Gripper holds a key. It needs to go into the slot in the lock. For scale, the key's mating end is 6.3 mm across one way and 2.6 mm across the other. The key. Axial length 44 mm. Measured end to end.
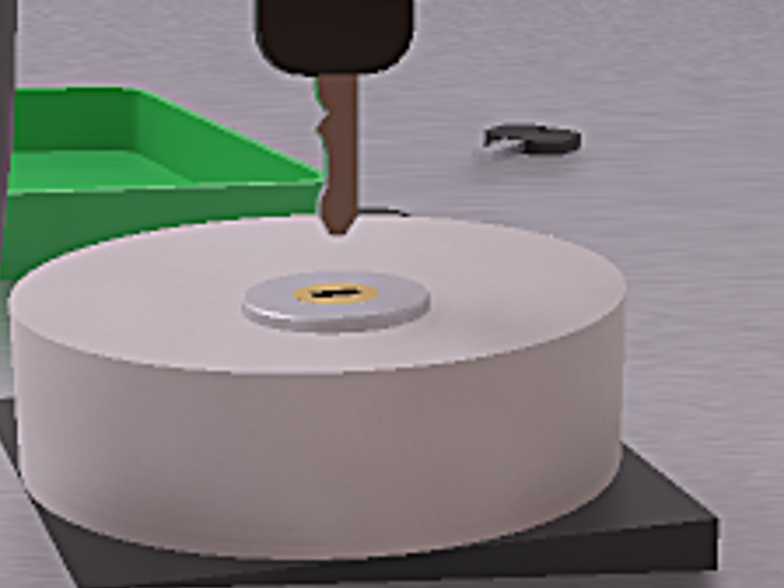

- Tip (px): [335, 235]
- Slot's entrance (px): [335, 293]
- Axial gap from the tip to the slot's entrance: 8.0 mm
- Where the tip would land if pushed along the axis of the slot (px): [336, 291]
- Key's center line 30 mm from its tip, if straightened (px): [333, 19]
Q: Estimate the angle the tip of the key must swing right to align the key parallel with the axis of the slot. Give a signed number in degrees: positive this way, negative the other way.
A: 0
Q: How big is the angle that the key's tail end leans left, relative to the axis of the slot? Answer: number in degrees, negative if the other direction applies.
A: 0
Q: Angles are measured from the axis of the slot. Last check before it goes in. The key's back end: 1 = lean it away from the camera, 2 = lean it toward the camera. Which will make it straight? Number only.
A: 2
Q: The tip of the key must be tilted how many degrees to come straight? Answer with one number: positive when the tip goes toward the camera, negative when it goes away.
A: -7°
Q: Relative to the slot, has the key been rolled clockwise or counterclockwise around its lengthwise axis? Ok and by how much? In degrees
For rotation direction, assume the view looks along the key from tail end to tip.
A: Hard to tell from this view: somewhere between 16° clockwise and 21° counterclockwise. I'd look again from closer, or from another side.
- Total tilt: 7°
